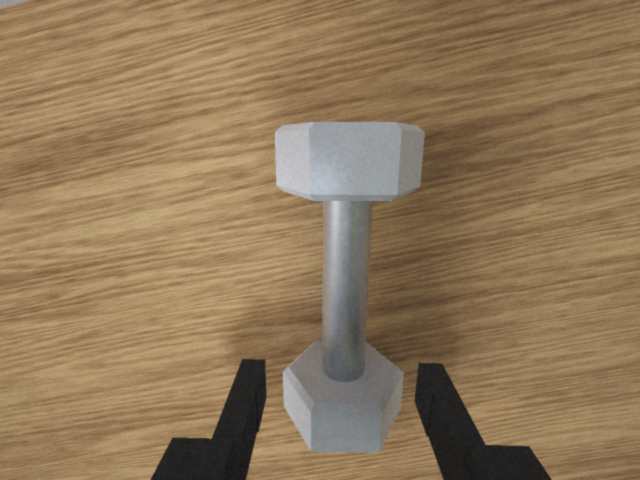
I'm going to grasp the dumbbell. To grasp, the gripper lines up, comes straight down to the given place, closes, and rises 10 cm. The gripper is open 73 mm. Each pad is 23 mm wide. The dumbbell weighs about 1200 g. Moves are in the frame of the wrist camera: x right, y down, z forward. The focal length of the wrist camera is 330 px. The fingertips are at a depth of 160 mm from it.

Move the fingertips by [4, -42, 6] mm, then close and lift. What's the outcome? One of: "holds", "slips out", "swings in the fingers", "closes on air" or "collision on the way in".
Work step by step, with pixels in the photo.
Open fingertips: [275, 291] and [420, 294]
Their height above the table: 38 mm
Way in: clear.
The fingers overlap it by 4 mm from their tips.
They meet a corner or a slope.
That's too steep for friction to hold.
Answer: slips out
